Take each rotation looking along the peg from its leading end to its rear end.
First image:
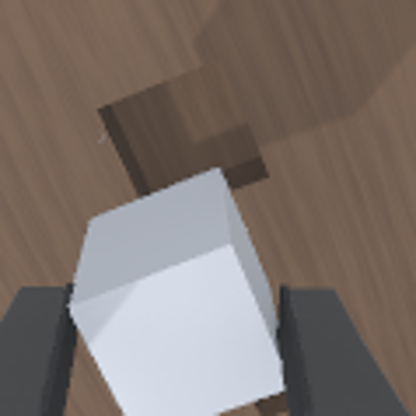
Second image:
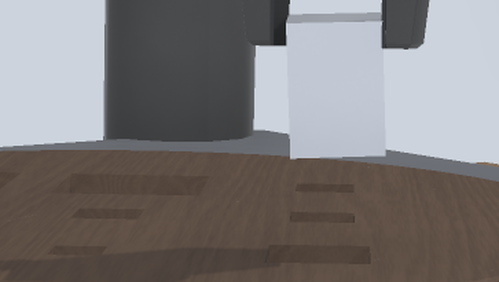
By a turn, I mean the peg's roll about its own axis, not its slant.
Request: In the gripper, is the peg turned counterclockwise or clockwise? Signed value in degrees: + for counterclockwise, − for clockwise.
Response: -23

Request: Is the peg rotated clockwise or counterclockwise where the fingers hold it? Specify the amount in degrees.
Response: Clockwise, 23°
